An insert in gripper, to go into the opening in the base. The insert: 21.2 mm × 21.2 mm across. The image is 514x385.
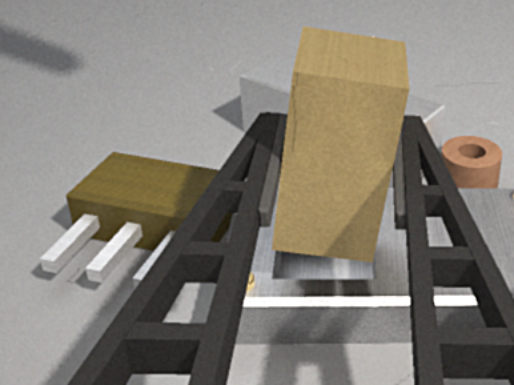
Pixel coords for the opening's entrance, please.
[325, 245]

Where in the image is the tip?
[325, 224]

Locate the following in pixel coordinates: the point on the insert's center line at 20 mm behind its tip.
[337, 149]

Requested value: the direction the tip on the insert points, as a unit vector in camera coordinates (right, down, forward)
[-0.17, 0.85, 0.50]

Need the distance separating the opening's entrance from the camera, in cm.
16.9 cm

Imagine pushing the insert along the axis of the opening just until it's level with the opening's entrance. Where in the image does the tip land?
[325, 257]

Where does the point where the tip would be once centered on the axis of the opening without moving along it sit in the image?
[325, 212]

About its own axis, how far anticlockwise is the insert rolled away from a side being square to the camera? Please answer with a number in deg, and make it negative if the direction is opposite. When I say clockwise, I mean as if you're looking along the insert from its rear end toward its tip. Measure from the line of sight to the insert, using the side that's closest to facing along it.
2

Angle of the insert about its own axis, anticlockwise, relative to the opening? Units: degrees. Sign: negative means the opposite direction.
-2

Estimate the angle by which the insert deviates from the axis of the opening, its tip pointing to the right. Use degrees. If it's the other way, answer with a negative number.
-8

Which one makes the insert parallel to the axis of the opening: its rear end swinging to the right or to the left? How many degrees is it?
Left, 8°

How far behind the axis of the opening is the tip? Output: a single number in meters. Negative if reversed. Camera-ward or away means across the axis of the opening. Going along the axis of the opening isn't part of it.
-0.0044

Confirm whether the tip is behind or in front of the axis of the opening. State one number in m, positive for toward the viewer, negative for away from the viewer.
0.0044
